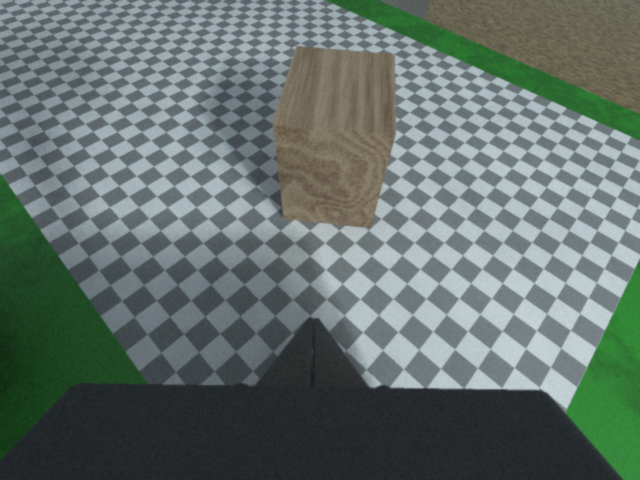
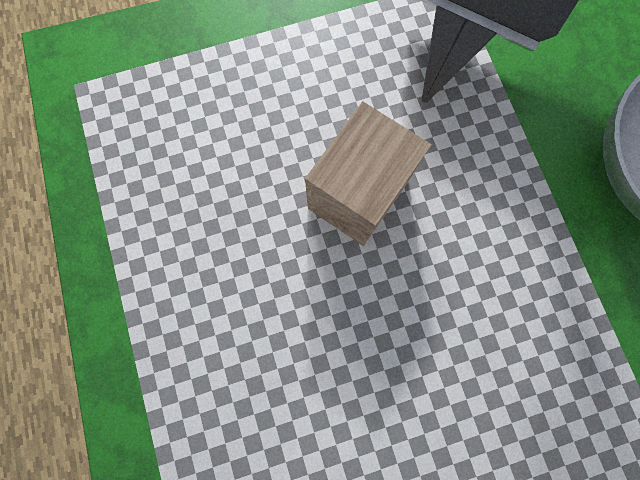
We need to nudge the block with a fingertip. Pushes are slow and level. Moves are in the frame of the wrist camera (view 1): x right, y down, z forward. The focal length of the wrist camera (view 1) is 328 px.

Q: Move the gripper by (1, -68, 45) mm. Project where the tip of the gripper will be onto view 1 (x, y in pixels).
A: (316, 185)

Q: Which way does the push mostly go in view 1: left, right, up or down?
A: up

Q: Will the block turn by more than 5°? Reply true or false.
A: true

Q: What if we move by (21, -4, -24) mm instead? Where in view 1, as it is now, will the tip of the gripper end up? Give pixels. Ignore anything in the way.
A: (367, 327)

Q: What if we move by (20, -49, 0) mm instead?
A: (357, 212)

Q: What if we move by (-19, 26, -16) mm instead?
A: (265, 399)

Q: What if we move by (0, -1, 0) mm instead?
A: (313, 320)

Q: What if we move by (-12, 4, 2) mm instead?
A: (286, 330)
